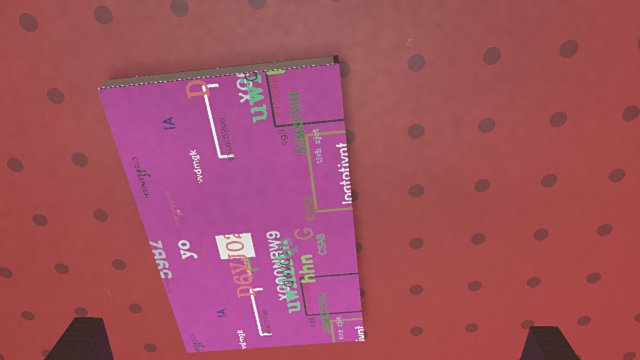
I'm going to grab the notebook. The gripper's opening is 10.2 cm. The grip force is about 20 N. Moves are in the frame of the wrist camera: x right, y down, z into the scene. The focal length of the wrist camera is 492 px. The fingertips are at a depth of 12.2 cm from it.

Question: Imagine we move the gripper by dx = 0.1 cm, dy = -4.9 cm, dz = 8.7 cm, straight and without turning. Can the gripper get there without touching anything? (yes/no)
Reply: no

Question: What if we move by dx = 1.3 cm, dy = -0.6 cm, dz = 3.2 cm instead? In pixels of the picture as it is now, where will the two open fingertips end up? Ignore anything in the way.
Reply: (195, 289) and (521, 296)

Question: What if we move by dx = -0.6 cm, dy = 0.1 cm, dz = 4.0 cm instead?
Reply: (142, 305) and (452, 311)

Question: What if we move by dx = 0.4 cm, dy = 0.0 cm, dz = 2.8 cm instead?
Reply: (160, 312) and (496, 318)
